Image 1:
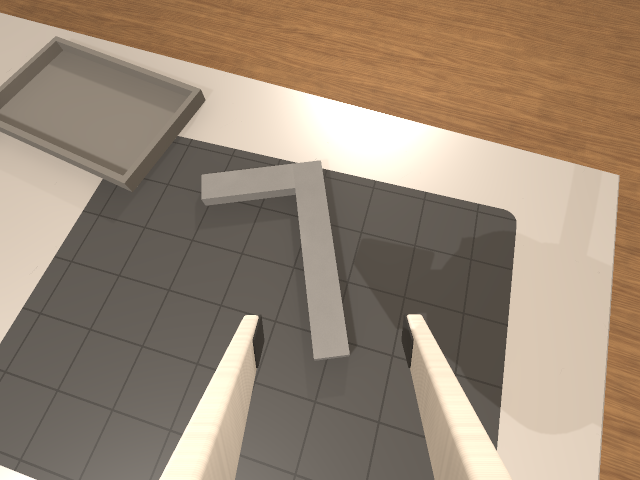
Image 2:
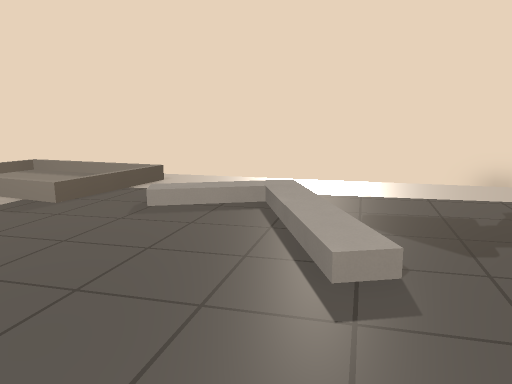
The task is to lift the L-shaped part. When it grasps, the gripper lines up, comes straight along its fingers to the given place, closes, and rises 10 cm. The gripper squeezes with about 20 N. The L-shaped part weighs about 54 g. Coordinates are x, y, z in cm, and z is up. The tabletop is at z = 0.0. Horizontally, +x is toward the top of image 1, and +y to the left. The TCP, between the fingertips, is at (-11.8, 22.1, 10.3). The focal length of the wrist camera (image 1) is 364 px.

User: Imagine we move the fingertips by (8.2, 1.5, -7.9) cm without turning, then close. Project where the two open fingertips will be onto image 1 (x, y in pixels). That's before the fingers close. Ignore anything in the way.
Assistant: (268, 234) and (352, 233)

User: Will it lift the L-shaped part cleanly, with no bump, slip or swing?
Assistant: No.

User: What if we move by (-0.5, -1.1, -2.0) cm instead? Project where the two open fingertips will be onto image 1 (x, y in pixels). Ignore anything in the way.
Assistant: (292, 345) and (419, 345)

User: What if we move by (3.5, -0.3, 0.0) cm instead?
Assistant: (275, 253) and (403, 251)

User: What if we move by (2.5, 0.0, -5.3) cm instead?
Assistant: (281, 301) and (383, 301)

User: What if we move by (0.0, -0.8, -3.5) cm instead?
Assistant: (289, 339) and (405, 339)
